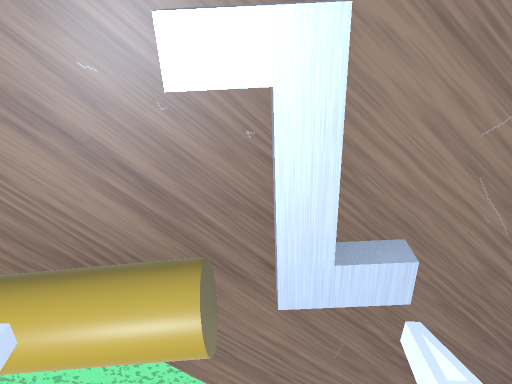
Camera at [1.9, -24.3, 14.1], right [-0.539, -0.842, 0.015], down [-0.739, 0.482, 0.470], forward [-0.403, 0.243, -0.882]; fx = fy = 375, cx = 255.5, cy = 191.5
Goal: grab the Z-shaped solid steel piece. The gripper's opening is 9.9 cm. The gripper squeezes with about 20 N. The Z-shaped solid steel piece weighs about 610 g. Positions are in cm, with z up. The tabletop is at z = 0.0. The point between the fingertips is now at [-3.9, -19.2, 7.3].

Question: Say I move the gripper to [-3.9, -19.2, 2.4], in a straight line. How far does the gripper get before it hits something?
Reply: All the way

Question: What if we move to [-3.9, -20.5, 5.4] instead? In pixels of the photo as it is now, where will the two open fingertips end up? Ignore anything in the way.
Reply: [80, 263] and [420, 262]

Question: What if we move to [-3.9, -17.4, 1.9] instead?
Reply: [58, 240] and [310, 240]

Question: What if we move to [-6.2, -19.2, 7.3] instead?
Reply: [78, 380] and [433, 378]

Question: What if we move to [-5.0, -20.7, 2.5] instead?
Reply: [137, 228] and [403, 228]
